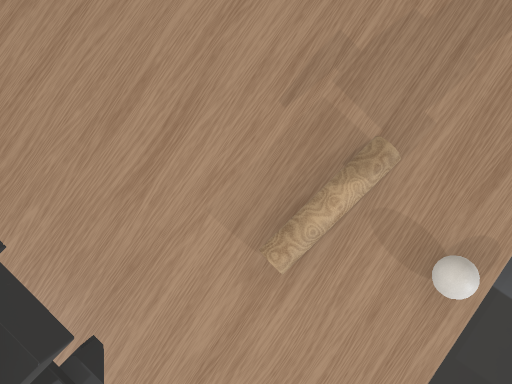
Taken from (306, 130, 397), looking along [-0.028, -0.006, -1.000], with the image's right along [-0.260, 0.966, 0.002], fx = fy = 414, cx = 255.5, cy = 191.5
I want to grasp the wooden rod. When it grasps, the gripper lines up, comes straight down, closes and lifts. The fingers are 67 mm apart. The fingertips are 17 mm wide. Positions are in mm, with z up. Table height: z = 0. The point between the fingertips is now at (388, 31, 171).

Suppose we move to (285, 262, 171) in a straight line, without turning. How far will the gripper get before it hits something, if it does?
All the way
